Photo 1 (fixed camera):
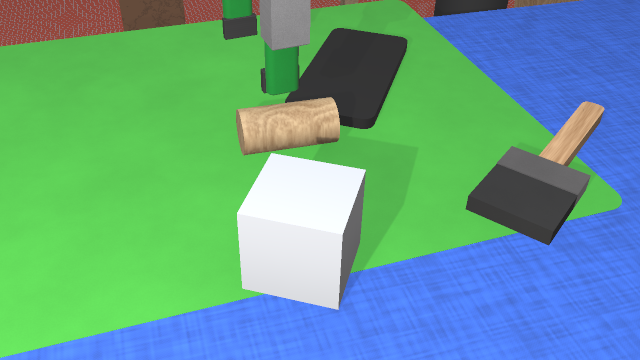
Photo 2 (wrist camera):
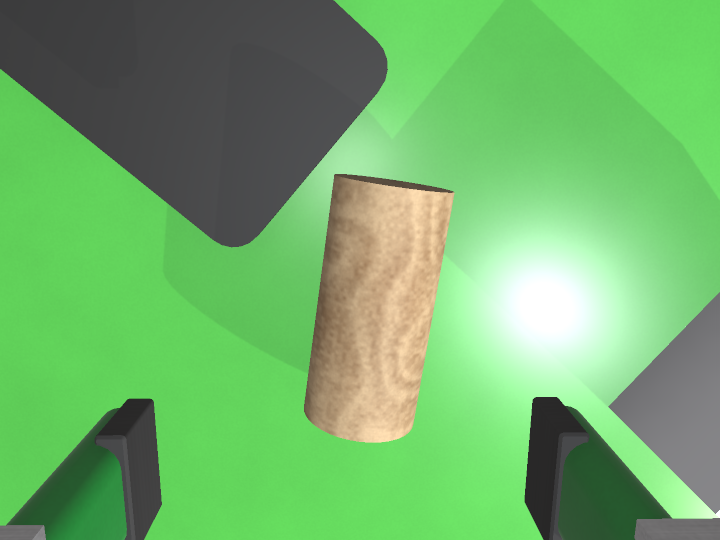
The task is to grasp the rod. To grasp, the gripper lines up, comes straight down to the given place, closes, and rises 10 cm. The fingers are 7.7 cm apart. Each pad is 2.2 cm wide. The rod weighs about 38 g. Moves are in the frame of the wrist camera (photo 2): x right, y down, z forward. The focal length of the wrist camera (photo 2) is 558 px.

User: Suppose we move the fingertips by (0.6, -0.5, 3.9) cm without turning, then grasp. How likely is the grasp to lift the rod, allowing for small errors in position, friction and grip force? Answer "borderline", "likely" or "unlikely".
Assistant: unlikely

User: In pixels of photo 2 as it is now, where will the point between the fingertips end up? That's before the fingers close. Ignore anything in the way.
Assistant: (368, 389)

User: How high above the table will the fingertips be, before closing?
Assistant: 3.0 cm
